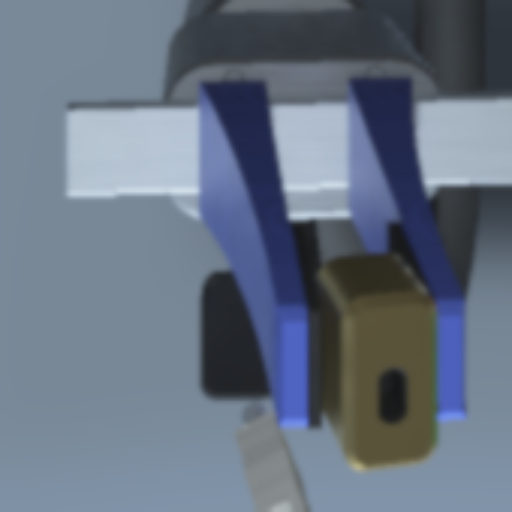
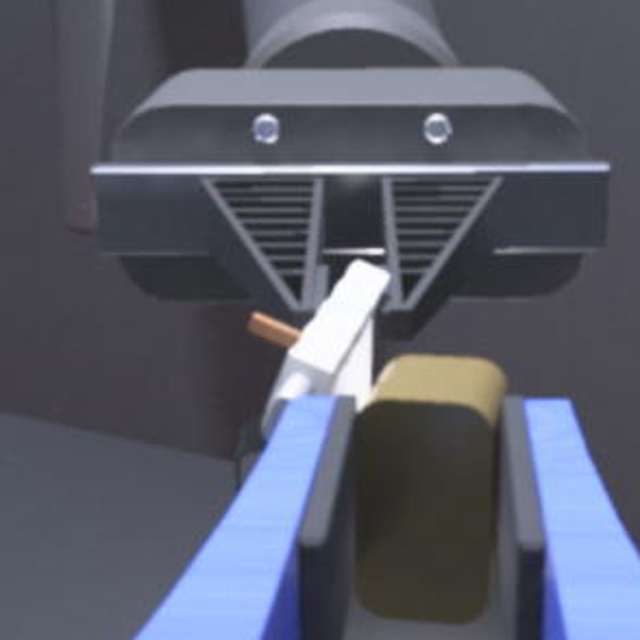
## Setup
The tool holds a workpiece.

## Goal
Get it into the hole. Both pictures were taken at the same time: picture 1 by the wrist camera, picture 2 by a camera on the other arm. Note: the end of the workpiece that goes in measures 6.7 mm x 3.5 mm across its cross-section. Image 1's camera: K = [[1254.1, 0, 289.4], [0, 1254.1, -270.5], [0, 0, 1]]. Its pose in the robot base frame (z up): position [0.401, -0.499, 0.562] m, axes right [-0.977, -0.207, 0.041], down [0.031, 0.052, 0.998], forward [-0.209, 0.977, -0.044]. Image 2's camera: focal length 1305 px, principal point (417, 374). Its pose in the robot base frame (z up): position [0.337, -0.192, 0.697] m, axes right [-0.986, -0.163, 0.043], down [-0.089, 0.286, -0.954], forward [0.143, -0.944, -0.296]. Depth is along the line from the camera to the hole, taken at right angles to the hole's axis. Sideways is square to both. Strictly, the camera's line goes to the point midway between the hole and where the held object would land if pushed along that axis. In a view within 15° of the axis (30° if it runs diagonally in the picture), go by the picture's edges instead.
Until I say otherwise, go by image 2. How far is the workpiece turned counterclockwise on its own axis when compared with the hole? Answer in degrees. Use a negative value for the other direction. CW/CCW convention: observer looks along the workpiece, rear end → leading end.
22

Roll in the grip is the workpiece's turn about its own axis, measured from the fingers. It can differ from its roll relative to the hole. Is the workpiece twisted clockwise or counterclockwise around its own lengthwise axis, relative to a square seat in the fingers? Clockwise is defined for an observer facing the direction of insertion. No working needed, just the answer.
Counterclockwise

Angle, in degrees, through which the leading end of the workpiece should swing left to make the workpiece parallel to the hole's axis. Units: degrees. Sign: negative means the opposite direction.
2

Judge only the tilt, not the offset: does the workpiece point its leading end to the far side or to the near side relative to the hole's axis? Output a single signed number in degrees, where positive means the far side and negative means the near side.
1

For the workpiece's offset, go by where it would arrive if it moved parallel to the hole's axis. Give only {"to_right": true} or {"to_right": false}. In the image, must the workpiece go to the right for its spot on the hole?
{"to_right": true}

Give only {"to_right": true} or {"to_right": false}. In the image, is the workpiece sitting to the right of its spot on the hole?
{"to_right": false}
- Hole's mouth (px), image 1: (393, 396)
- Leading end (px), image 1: (259, 425)
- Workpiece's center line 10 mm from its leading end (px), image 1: (272, 469)
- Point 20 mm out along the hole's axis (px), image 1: (440, 474)
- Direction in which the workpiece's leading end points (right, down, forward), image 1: [-0.19, 0.00, 0.98]
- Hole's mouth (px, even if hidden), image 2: (444, 444)
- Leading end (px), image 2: (281, 421)
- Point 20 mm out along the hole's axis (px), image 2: (467, 388)
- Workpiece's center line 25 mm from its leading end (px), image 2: (326, 351)
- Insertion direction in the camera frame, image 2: [-0.16, 0.30, -0.94]
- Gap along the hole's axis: 2.9 mm
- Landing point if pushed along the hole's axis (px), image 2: (274, 429)
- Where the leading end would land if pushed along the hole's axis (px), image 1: (255, 414)

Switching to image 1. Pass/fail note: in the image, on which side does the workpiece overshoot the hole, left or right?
Left

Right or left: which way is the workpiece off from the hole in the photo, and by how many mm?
Left, 17.8 mm
